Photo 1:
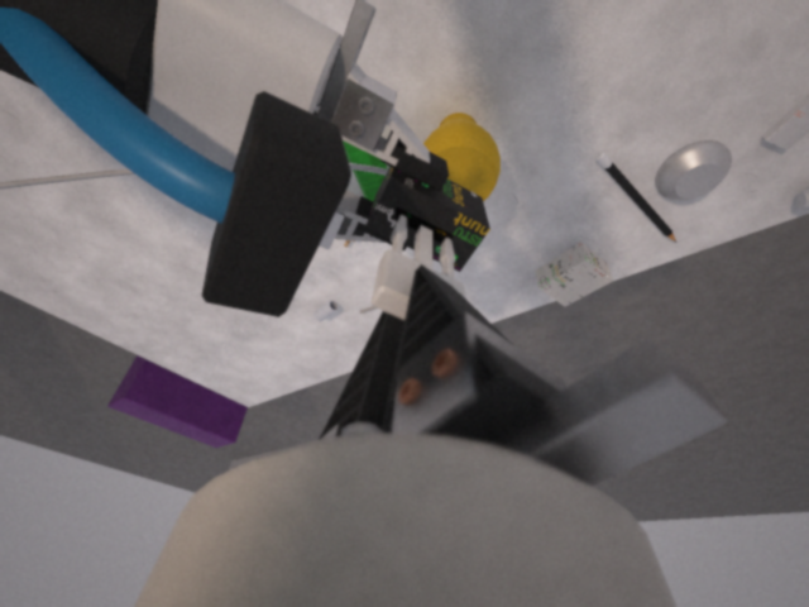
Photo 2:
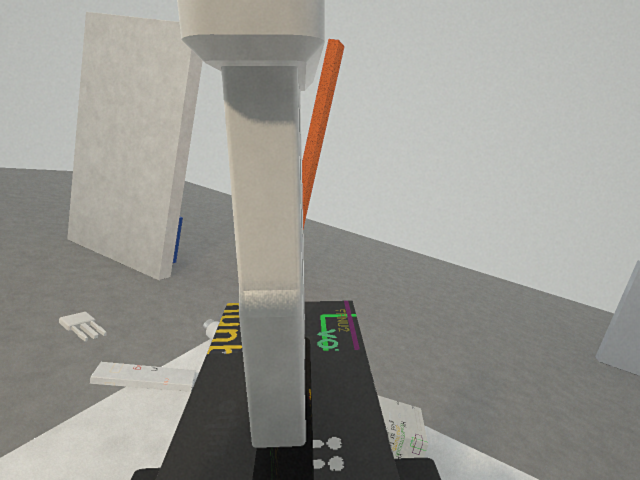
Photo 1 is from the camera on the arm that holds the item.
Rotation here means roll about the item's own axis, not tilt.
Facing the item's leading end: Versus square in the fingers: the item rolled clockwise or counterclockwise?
Clockwise
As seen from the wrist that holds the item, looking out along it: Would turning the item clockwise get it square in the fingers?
Yes
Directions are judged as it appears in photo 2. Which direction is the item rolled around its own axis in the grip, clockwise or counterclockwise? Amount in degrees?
Counterclockwise, 11°
